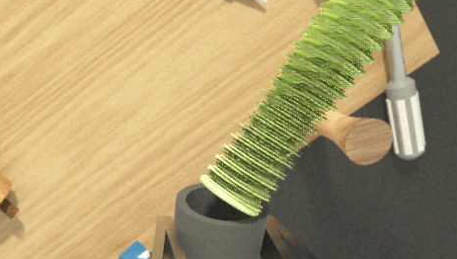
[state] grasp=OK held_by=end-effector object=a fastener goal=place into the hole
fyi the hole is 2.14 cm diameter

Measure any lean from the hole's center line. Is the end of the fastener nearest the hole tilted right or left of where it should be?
left
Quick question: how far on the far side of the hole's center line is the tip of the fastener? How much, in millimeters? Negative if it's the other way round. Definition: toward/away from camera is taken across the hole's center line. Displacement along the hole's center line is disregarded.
-6
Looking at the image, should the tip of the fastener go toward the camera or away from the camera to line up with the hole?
Away
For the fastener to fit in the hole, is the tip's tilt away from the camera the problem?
No
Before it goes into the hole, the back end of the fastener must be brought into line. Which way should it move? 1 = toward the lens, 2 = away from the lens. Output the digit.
1
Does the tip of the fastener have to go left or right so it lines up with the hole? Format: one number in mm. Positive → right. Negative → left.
-1
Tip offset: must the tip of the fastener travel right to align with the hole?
No
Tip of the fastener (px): (227, 197)
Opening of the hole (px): (221, 202)
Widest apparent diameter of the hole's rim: 74 px
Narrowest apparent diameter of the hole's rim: 33 px
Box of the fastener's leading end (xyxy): [200, 180, 254, 216]
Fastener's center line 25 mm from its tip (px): (281, 122)
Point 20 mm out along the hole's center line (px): (232, 140)
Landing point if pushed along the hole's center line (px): (224, 212)
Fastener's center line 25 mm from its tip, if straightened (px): (241, 114)
